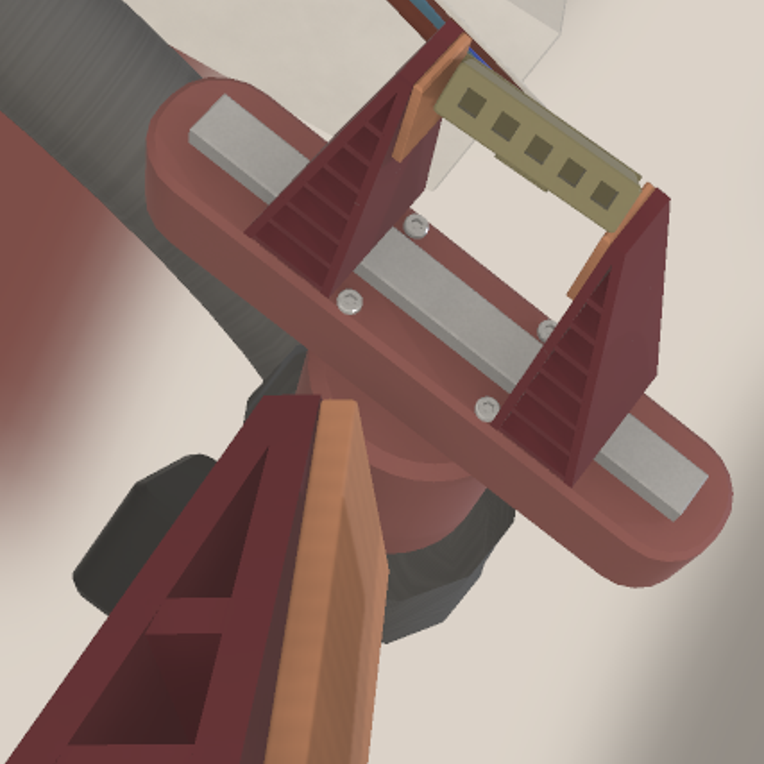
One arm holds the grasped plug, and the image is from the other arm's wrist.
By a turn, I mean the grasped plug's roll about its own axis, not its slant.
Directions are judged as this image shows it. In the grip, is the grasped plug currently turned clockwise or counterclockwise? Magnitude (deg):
counterclockwise, 3 degrees

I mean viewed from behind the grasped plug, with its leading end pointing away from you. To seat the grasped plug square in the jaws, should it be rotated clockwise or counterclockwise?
counterclockwise
